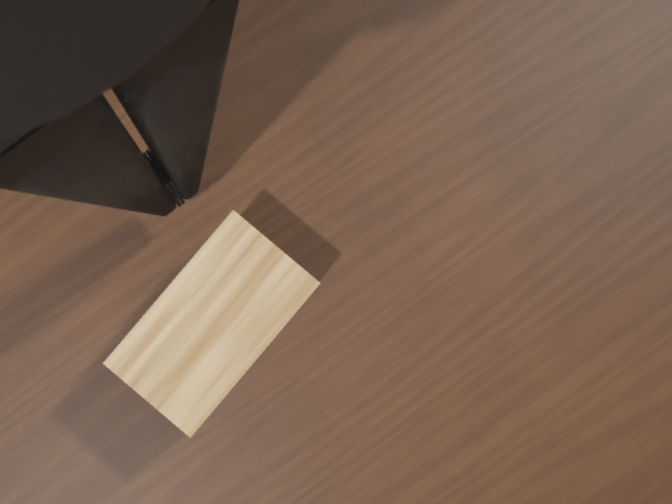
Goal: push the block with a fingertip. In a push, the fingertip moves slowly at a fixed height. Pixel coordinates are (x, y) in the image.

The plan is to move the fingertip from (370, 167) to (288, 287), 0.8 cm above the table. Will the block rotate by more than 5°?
Yes.

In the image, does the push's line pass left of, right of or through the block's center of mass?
Right of it

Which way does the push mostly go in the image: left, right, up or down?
down
